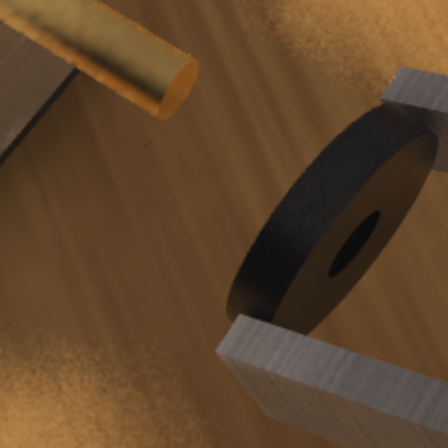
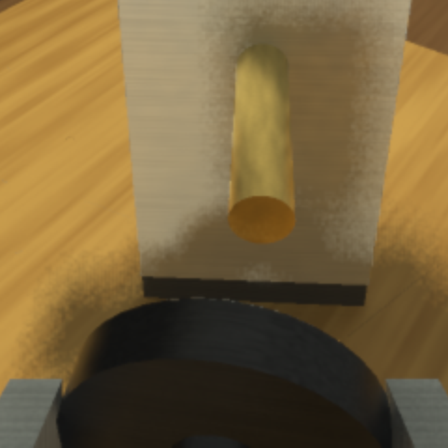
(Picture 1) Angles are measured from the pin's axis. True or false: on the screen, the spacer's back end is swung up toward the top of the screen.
False
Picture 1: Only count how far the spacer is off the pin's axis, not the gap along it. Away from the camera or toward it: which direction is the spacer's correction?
Toward the camera.
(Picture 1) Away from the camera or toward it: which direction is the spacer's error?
Away from the camera.
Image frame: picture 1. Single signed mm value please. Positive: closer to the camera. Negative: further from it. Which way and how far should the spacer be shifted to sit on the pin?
1.8
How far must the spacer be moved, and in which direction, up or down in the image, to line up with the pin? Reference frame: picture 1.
5.3 mm up
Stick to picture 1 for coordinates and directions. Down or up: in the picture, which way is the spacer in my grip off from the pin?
down
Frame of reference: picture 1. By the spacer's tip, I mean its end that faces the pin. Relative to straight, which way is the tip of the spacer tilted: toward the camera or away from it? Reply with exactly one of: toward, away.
away
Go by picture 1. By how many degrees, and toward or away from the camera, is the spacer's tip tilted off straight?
2 degrees, away from the camera.
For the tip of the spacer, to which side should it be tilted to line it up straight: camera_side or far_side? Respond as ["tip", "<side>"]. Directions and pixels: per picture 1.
["tip", "camera_side"]
